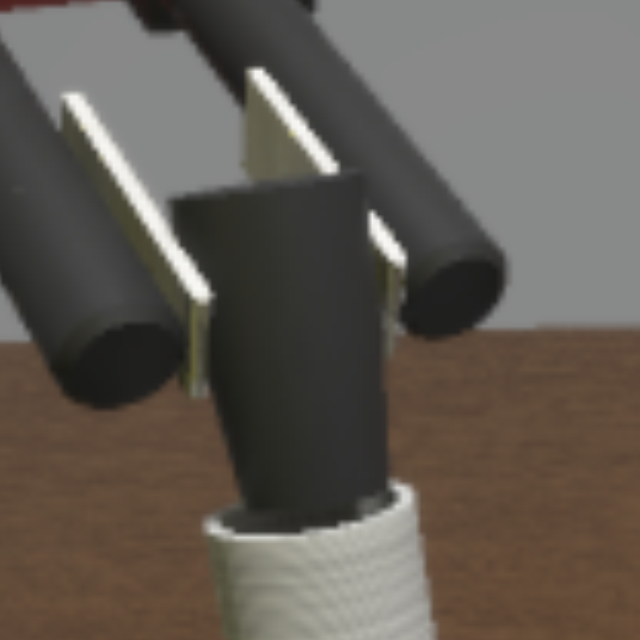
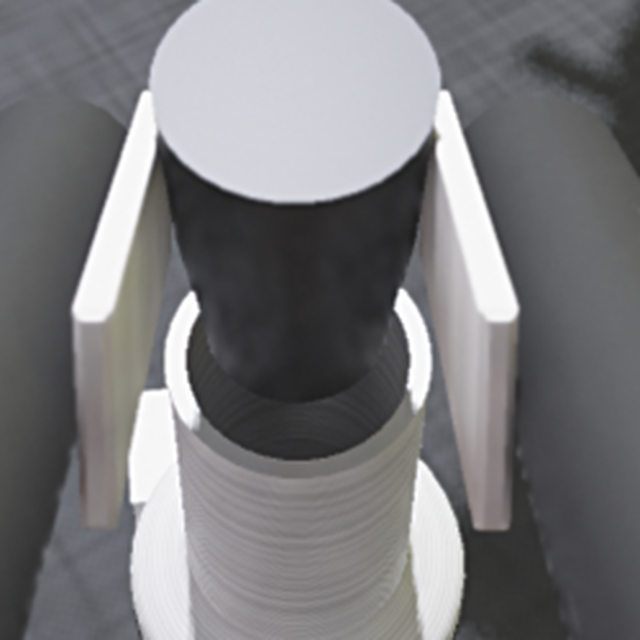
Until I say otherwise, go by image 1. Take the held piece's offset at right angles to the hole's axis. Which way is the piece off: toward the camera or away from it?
Toward the camera, 2 mm.
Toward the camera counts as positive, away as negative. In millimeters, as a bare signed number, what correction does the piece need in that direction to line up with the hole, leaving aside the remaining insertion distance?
-2
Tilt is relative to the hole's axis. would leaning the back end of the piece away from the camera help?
no
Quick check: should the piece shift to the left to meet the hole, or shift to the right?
It should shift to the left.
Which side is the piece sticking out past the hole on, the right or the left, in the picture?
right
